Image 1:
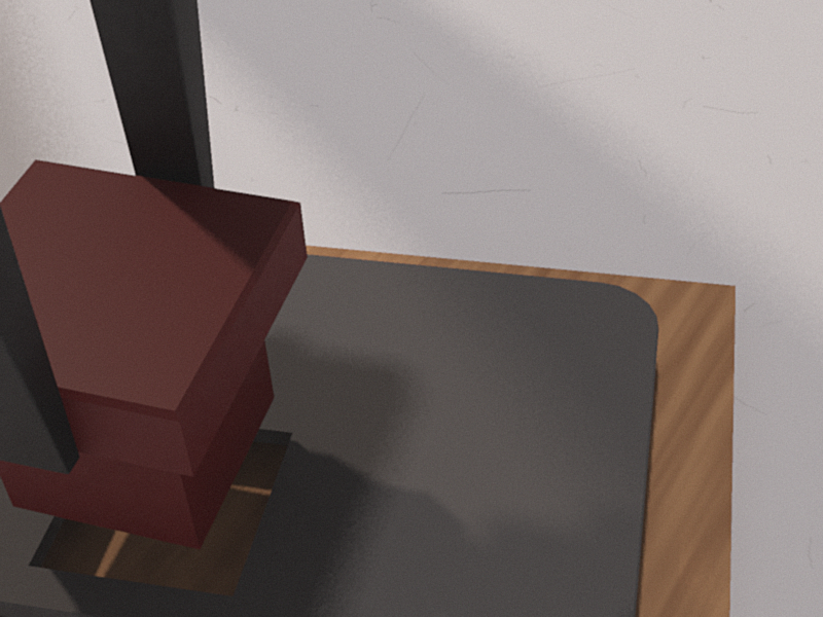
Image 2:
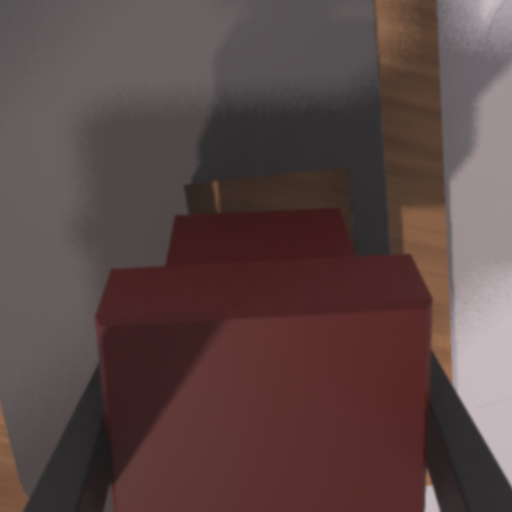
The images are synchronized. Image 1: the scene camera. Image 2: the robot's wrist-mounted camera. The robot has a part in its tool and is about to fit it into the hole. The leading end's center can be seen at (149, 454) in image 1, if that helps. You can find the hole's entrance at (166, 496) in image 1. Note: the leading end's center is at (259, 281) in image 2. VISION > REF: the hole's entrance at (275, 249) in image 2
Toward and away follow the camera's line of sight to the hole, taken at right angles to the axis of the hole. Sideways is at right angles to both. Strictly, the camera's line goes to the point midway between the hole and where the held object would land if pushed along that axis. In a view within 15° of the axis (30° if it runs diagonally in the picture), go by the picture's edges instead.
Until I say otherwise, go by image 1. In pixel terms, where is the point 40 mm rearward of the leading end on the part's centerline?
(105, 299)

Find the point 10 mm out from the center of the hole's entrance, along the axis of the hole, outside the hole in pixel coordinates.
(156, 461)

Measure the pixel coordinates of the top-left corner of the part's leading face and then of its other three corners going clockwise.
(107, 373), (267, 404), (197, 546), (23, 506)

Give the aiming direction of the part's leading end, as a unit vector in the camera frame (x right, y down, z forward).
[0.03, 0.72, 0.69]

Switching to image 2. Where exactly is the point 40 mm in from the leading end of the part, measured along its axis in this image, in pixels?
(268, 421)

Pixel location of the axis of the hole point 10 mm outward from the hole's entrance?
(276, 274)

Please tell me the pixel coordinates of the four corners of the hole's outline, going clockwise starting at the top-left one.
(183, 184), (349, 166), (361, 310), (205, 327)

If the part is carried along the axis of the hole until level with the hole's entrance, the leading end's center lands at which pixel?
(259, 264)

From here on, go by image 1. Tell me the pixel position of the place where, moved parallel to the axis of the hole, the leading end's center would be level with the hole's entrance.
(156, 477)

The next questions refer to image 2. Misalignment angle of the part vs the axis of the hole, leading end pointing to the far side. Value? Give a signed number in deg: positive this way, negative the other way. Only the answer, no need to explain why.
1

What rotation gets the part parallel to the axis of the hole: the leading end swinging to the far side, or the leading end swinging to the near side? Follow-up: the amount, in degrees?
Near side, 1°

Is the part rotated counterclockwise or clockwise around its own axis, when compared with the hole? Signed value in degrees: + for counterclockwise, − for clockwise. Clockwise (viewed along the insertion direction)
-5

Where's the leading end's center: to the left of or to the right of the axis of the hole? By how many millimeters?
Left, 3.9 mm

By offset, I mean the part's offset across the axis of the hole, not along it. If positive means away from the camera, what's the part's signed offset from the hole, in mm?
+3.8 mm

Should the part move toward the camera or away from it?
toward

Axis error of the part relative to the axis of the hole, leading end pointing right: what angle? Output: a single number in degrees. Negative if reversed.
-1

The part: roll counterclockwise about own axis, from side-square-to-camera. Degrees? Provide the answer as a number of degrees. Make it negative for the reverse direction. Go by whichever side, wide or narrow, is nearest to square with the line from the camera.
-2

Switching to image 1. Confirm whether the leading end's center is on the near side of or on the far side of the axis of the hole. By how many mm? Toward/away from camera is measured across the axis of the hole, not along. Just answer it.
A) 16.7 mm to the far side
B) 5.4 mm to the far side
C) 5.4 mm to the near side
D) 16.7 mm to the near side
B

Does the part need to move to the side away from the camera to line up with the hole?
No
